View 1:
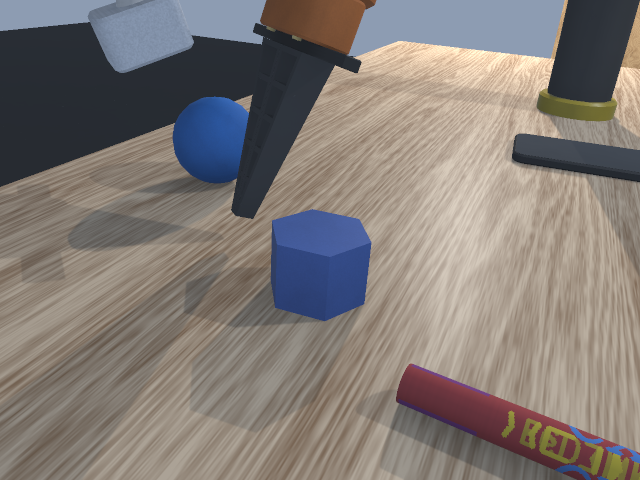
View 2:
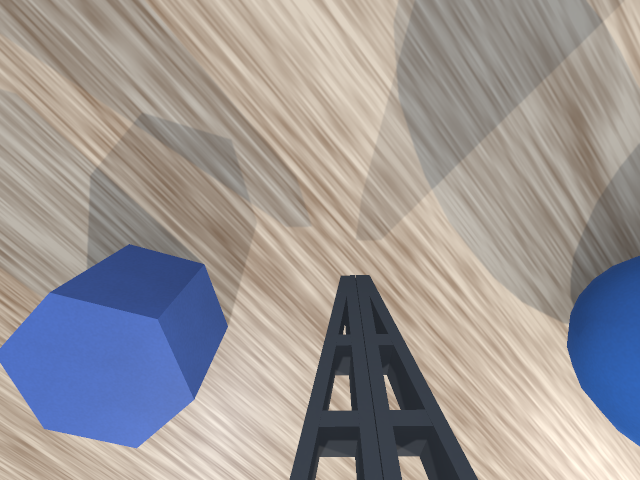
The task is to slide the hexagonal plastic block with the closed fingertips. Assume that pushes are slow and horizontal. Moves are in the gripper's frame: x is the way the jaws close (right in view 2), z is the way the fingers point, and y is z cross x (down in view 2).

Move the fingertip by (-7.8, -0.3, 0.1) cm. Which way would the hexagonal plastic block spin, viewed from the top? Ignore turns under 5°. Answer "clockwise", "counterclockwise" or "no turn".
counterclockwise

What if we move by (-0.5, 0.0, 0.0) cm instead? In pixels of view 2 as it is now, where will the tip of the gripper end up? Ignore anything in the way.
(337, 288)

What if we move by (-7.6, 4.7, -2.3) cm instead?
(127, 440)
